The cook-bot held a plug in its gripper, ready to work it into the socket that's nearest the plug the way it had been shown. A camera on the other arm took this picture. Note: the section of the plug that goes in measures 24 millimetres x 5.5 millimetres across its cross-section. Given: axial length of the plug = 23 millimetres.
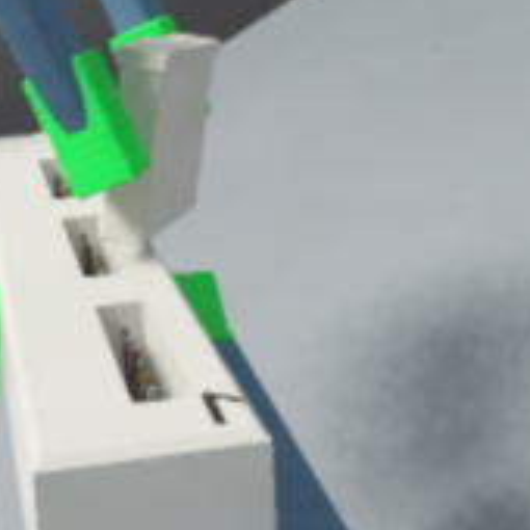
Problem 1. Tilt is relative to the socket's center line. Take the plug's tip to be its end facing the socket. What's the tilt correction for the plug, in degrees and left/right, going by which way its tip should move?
10° right
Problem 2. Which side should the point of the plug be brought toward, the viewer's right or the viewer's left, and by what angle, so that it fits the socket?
The viewer's right, 10°
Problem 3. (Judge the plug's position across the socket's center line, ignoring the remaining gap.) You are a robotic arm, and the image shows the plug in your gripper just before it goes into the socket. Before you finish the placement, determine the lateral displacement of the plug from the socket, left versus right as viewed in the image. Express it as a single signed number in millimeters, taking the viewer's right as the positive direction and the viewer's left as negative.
+7 mm
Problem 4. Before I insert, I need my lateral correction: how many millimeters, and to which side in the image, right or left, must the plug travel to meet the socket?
7 mm, left
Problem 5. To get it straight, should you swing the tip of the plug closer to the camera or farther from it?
farther
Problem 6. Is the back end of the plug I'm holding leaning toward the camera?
No.
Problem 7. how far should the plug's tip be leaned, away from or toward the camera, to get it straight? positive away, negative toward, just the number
+2°
